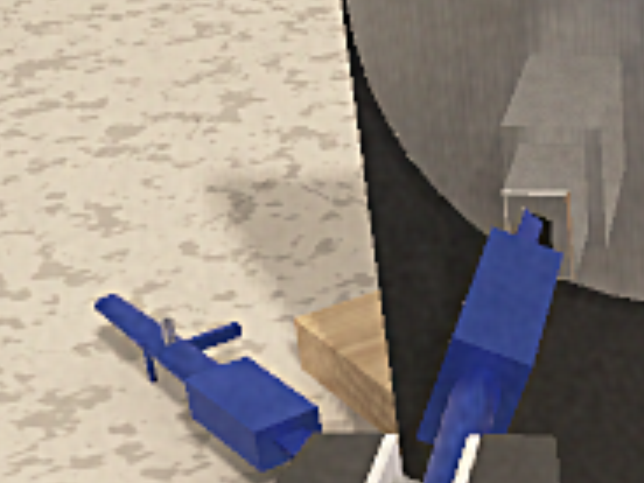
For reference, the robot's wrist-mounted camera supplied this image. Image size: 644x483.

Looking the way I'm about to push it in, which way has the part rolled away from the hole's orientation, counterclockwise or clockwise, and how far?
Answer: Clockwise, 23°.

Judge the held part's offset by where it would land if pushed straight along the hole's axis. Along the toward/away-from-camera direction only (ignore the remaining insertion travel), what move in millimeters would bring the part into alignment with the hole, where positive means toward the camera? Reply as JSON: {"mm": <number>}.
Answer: {"mm": -5.4}

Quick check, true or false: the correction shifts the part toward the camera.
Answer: False

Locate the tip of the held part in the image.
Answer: (527, 232)

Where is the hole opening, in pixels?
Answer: (539, 237)

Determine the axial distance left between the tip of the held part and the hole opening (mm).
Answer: 10.6

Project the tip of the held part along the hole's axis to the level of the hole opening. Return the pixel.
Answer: (541, 189)
